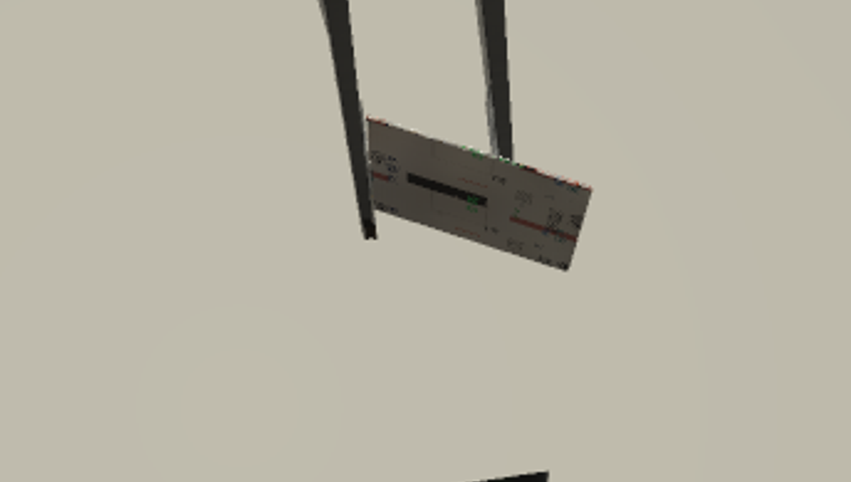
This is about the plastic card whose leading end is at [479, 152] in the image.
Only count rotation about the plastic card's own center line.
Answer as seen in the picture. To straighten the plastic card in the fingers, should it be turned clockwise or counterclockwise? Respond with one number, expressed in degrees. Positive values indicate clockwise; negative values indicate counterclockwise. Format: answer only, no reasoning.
-25
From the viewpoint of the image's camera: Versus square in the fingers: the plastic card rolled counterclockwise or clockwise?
clockwise
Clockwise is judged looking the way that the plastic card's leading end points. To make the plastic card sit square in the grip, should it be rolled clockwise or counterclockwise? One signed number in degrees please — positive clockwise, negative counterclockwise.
25
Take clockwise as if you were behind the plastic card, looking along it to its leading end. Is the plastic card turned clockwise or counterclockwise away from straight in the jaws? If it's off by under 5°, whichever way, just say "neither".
counterclockwise
